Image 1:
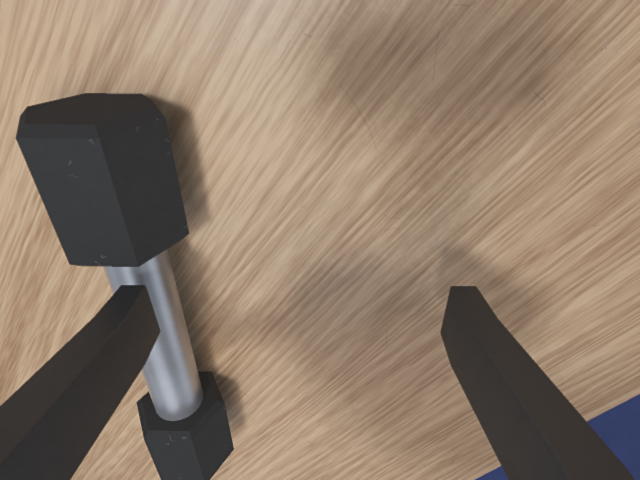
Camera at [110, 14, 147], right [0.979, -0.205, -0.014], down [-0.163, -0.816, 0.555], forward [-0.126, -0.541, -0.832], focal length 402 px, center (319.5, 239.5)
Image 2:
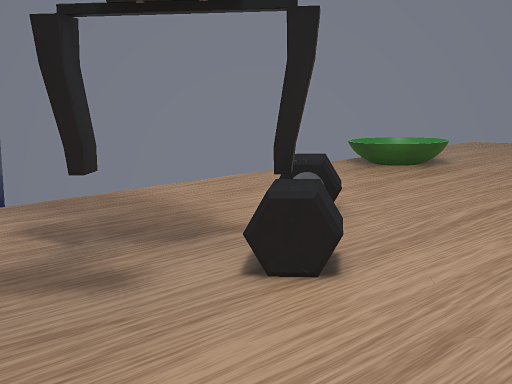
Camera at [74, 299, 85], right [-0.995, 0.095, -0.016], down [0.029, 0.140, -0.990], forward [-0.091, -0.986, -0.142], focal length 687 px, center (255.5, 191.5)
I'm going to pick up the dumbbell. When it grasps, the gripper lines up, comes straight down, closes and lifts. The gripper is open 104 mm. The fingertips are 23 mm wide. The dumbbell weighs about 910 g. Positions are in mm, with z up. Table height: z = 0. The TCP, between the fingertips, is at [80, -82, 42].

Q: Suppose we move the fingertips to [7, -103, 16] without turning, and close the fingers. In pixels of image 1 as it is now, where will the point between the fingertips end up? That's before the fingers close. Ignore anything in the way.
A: [159, 326]

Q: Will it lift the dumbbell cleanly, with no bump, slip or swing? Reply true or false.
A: true

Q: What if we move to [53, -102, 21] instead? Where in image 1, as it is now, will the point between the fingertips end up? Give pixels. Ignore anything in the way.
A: [251, 318]

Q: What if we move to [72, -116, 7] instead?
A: [304, 313]

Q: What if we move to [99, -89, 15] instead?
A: [349, 269]

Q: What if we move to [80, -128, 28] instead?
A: [324, 361]
